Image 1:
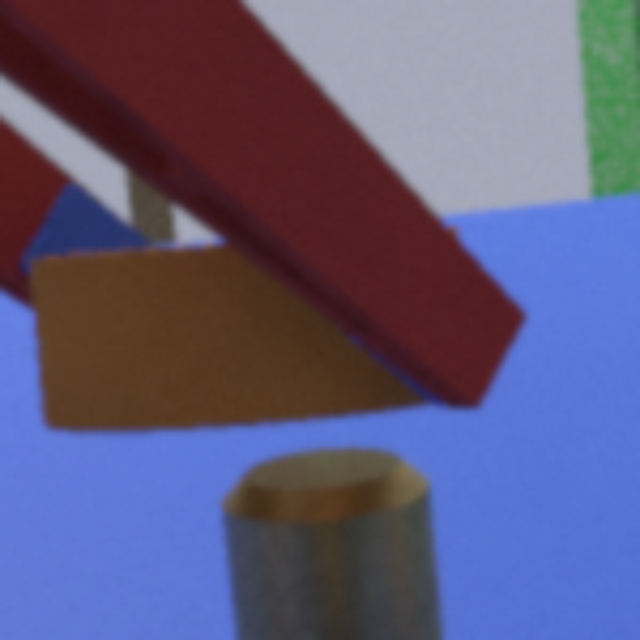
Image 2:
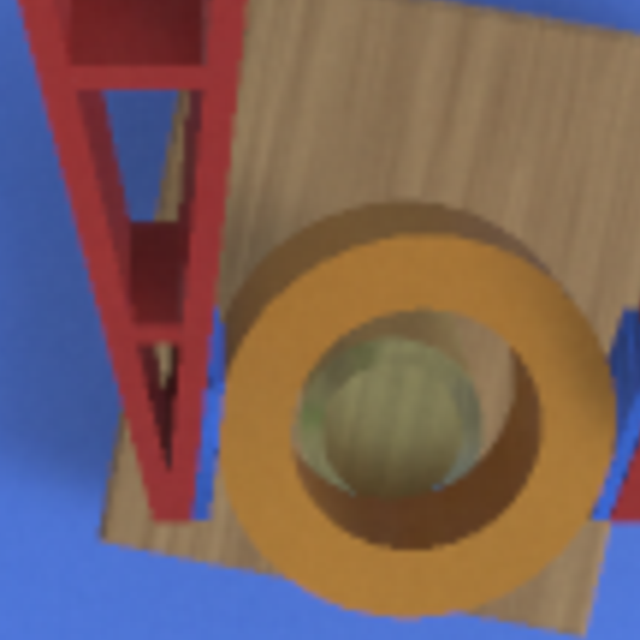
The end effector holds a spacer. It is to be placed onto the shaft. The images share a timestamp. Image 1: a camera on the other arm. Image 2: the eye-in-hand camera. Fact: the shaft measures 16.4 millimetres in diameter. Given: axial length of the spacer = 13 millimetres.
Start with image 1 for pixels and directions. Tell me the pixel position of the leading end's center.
(257, 409)

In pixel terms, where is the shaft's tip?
(322, 467)

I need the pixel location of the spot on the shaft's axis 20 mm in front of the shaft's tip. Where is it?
(296, 213)

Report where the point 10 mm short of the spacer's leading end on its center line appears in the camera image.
(246, 277)

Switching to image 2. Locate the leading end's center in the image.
(395, 385)

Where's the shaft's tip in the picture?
(391, 433)

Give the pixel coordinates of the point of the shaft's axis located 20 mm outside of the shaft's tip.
(397, 484)

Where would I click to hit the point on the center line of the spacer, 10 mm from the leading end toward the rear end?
(412, 421)

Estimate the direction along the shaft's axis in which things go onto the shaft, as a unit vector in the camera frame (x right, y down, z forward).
[0.12, -0.20, 0.97]

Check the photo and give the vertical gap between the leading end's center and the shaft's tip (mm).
5.8 mm

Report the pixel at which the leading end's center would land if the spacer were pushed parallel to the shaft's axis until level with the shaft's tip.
(393, 373)

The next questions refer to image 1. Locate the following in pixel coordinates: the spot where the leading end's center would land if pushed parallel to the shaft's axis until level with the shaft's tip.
(265, 483)

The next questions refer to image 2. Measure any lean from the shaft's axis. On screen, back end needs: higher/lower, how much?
Higher, 6°

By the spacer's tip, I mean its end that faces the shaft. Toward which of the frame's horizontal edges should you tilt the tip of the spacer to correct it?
Toward the bottom edge

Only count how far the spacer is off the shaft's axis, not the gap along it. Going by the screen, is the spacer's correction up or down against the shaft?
The correction is down on the screen.

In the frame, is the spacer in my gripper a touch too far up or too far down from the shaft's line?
up

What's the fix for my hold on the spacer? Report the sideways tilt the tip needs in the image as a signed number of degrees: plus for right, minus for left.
7°

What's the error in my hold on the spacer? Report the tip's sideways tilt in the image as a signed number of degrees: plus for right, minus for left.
-7°
